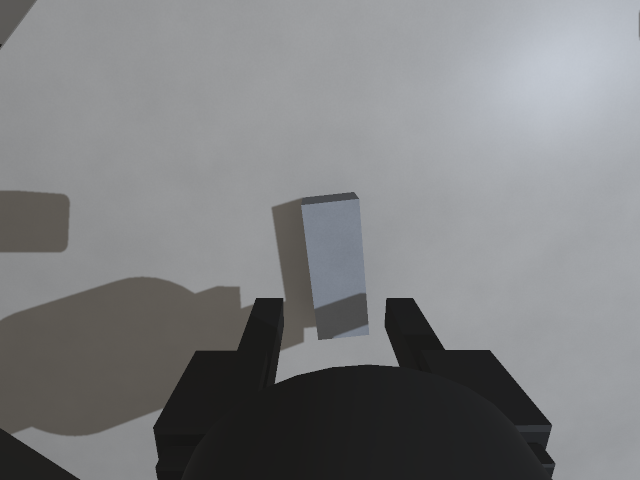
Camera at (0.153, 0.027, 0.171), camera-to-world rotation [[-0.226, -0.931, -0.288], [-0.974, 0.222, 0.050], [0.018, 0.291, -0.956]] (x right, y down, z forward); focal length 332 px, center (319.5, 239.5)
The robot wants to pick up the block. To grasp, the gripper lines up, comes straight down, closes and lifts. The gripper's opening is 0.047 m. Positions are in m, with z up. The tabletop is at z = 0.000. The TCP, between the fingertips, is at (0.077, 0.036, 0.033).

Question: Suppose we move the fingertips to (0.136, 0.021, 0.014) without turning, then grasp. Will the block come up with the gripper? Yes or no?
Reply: No
